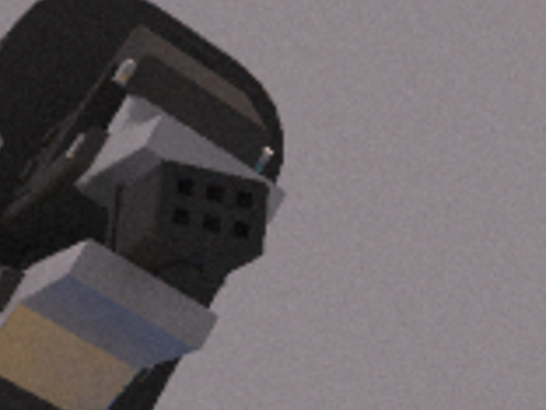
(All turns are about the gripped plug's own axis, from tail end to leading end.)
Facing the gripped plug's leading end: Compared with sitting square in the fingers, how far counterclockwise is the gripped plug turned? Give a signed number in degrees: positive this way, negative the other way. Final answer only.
21

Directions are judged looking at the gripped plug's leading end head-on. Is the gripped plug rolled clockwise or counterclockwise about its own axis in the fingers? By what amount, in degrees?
Counterclockwise, 21°
